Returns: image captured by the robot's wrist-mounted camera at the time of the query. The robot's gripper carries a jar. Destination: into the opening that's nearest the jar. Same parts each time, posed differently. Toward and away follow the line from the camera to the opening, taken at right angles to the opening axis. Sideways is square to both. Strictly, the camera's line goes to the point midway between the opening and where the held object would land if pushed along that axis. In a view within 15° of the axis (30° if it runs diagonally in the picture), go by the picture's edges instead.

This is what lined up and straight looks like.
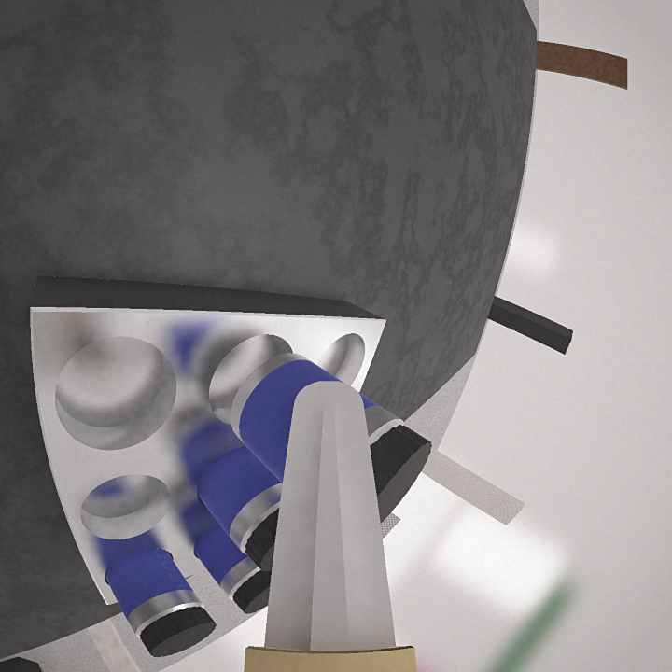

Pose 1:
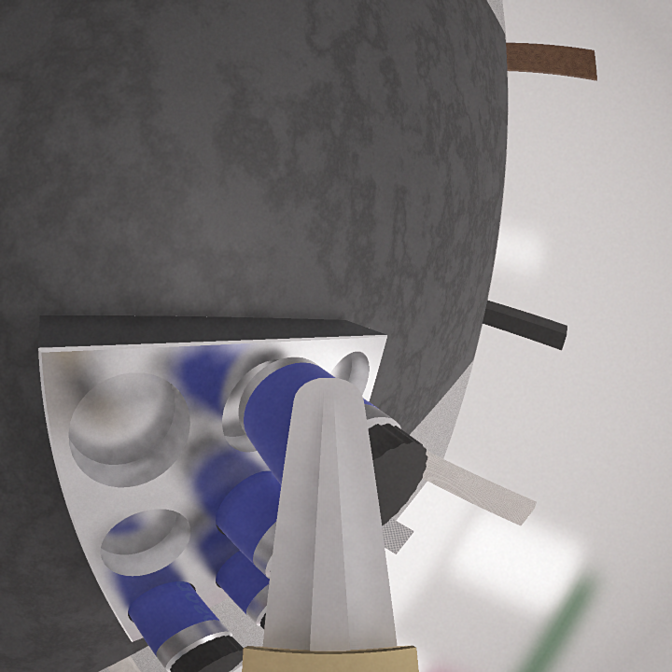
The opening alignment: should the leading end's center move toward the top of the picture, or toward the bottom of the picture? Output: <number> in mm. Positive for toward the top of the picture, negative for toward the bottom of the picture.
-7.6

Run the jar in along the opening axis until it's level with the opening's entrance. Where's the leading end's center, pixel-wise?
(275, 395)

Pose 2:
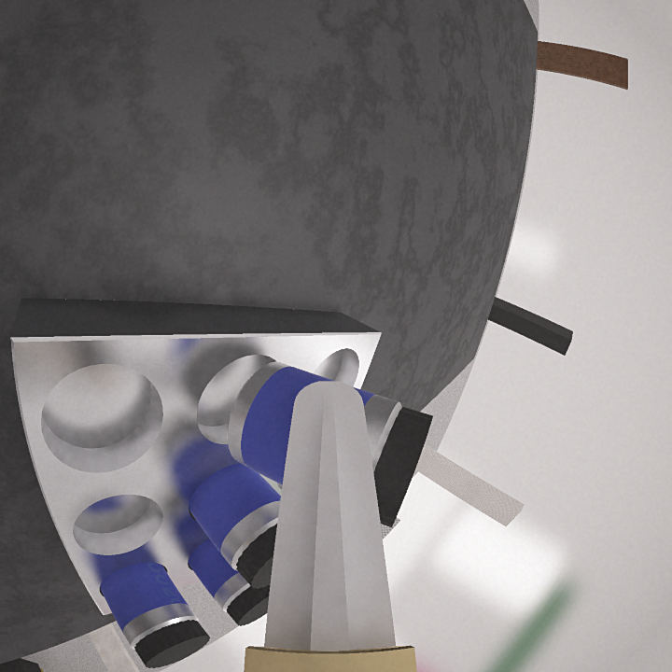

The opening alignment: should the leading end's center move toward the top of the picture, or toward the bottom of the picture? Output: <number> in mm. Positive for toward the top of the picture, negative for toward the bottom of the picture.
-1.7

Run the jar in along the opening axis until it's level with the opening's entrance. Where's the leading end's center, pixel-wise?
(242, 395)
